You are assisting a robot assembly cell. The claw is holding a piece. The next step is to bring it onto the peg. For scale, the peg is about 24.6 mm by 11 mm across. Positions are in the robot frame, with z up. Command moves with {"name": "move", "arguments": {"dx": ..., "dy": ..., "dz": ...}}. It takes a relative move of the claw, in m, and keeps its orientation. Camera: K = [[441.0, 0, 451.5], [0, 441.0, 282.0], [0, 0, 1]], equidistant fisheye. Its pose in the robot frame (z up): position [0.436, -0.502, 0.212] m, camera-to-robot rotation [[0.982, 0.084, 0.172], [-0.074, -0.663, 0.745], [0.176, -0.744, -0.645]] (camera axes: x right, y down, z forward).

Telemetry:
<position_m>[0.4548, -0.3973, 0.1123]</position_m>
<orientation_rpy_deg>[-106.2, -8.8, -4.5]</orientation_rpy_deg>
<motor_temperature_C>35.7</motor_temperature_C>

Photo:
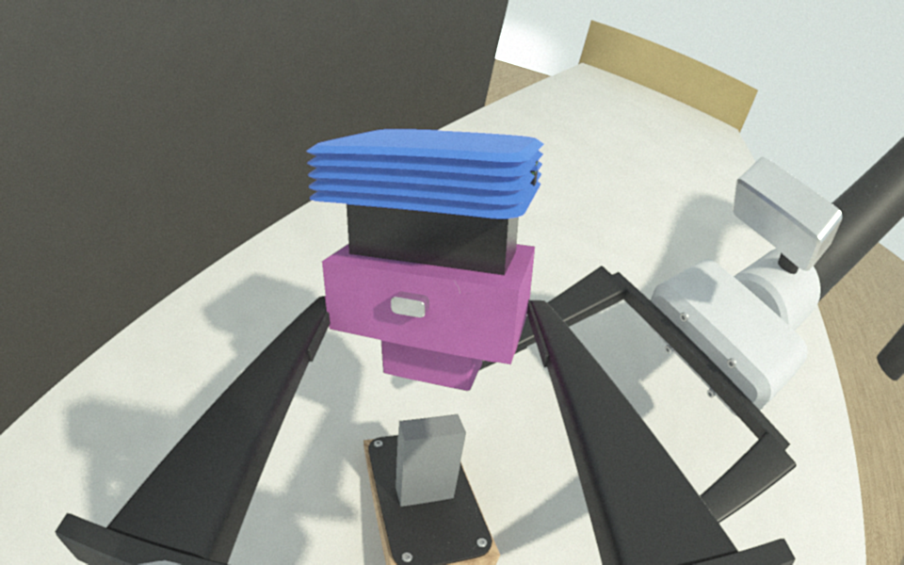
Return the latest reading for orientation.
[-106.2, -8.8, -4.5]

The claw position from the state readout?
[0.4548, -0.3973, 0.1123]

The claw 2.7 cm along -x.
{"name": "move", "arguments": {"dx": -0.0270, "dy": 0.0000, "dz": 0.0000}}
